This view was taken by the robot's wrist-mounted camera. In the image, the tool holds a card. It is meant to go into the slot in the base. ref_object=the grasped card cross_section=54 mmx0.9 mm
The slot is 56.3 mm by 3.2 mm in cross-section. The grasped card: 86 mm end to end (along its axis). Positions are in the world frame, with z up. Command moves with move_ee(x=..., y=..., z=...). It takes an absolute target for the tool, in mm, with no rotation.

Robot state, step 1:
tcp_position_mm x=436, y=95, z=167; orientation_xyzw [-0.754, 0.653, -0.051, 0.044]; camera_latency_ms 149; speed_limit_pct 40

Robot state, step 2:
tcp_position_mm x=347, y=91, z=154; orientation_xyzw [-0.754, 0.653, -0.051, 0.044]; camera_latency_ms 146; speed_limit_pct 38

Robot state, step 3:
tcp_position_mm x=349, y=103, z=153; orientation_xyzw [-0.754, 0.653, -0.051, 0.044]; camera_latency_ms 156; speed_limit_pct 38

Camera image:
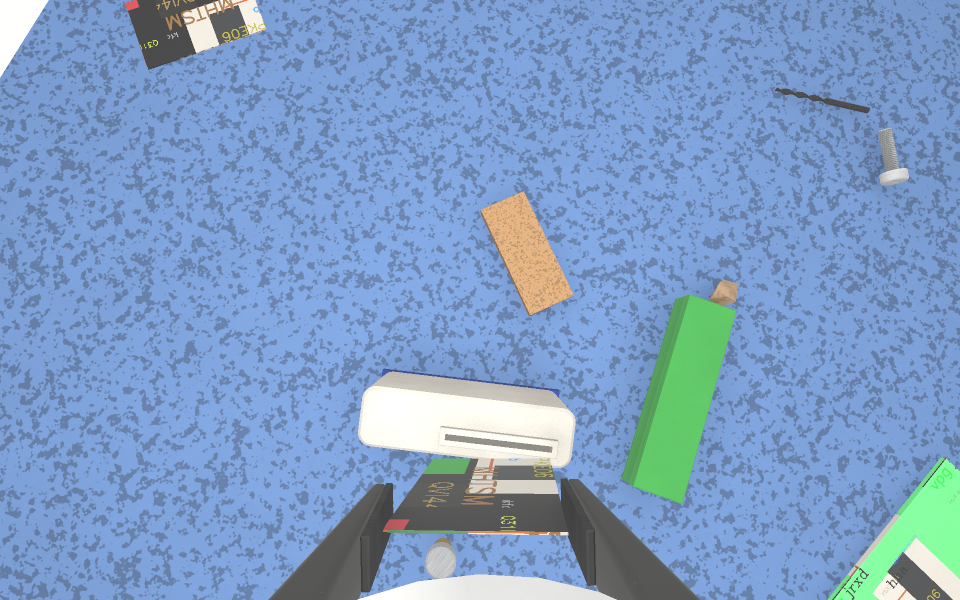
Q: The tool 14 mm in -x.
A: move_ee(x=335, y=103, z=153)
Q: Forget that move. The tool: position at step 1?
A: x=436, y=95, z=167
